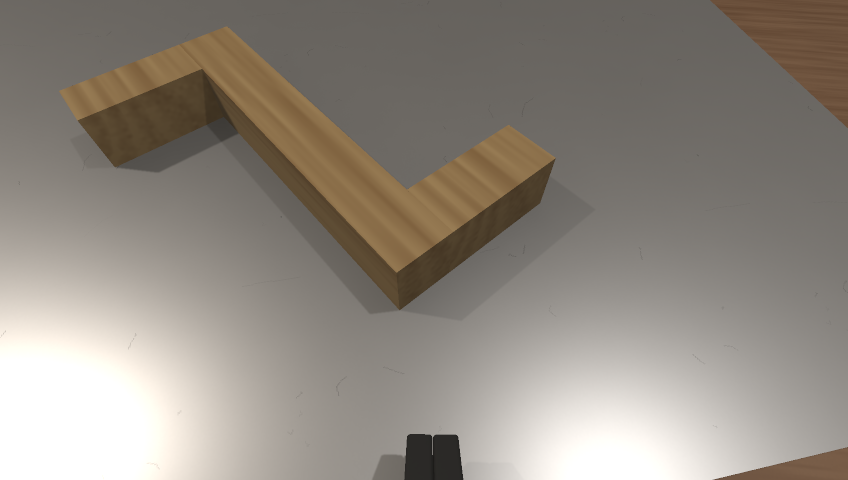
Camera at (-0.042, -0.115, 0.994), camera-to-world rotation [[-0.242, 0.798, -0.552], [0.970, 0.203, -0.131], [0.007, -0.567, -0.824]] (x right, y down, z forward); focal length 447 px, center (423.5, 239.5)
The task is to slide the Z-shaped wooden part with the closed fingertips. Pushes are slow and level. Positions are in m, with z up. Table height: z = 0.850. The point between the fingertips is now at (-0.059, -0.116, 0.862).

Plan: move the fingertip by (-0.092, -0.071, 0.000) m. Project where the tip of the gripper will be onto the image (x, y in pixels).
(310, 173)

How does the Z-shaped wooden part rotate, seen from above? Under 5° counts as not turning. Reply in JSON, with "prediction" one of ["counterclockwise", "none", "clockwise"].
{"prediction": "counterclockwise"}
